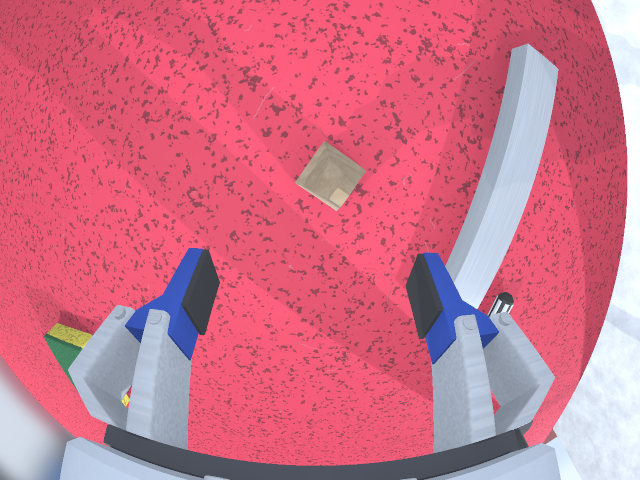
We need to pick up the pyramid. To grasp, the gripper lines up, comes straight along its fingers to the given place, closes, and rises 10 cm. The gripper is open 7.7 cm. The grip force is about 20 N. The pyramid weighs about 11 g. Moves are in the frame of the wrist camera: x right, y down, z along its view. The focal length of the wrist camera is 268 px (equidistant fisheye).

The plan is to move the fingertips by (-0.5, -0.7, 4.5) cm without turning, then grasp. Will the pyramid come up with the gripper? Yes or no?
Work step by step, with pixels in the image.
Open fingertips: (236, 245) and (374, 248)
Their height above the table: 1.4 cm
Way in: clear.
Between the pads: nothing. They close 1.6 cm to the side of it.
Answer: No
